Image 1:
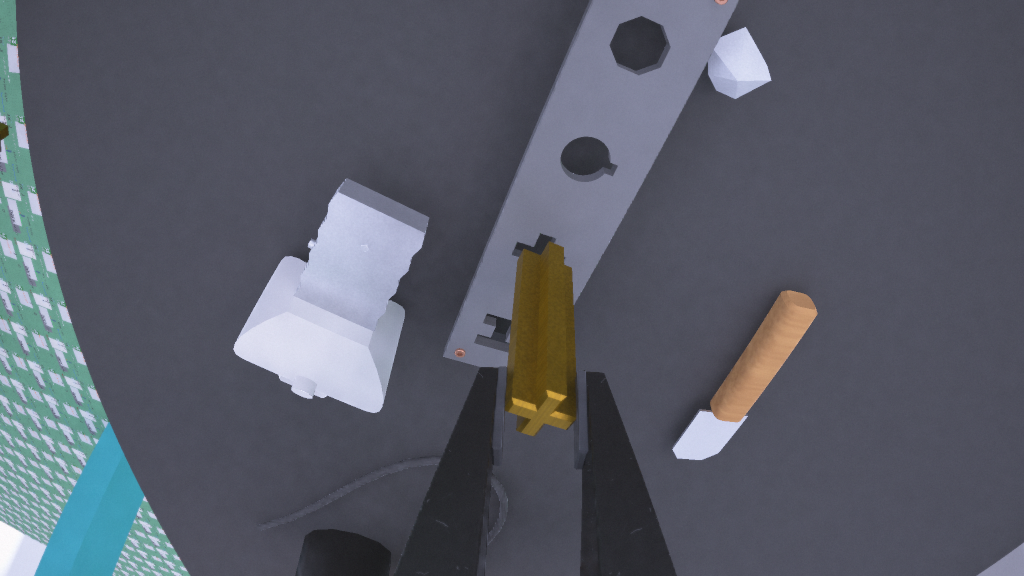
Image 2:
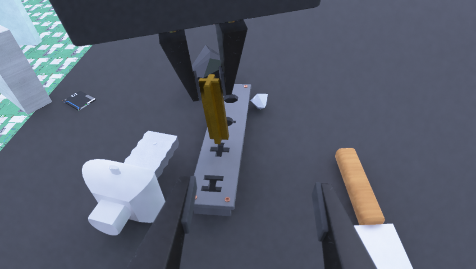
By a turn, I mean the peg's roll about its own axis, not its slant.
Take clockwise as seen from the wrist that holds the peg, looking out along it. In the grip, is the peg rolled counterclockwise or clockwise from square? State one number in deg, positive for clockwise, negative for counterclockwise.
22
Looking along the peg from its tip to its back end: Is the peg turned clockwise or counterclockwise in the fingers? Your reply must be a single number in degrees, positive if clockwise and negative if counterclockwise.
-22
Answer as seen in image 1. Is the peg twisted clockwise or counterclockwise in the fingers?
clockwise
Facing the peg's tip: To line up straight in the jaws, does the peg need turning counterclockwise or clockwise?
clockwise
